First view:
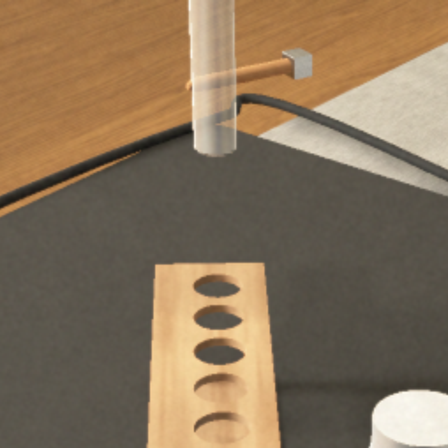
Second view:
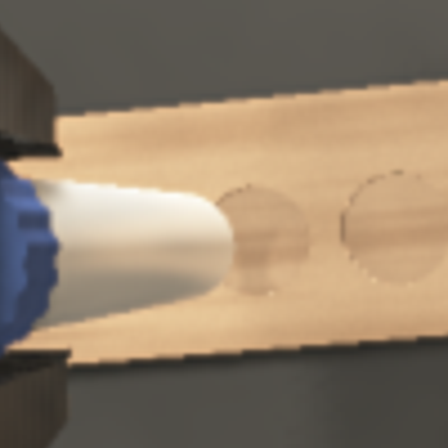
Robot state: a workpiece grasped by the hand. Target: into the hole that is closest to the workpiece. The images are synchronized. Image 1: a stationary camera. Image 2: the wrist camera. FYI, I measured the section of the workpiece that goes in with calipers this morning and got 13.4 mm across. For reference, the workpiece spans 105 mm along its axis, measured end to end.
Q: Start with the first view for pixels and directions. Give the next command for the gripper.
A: It's lined up and straight, so guide it straight in.
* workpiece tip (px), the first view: x=215, y=148
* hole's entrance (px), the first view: x=218, y=317
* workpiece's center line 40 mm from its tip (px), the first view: x=212, y=25
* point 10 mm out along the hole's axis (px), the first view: x=218, y=291
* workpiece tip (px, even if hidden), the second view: x=182, y=247
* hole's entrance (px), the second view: x=255, y=241
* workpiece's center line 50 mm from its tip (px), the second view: x=91, y=251
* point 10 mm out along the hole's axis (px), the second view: x=245, y=241
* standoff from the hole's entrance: 62 mm
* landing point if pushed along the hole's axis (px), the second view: x=255, y=243
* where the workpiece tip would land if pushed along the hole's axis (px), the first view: x=220, y=317

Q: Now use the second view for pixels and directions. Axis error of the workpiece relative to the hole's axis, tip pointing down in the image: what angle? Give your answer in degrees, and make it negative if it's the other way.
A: 0
